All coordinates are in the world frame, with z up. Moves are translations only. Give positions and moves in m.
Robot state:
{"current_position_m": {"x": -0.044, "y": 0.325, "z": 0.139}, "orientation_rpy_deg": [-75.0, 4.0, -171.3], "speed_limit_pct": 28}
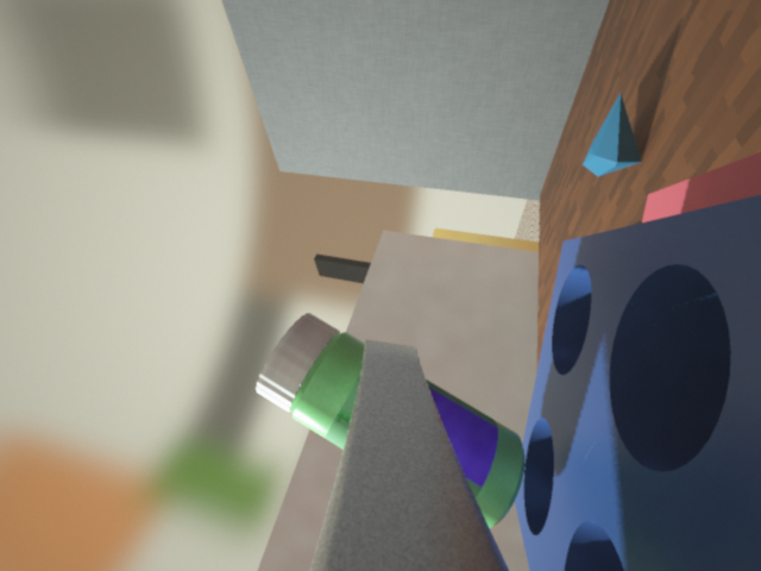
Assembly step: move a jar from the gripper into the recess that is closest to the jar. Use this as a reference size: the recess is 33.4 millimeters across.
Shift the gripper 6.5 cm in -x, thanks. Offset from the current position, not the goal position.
{"x": -0.065, "y": 0.000, "z": 0.000}
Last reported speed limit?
28%
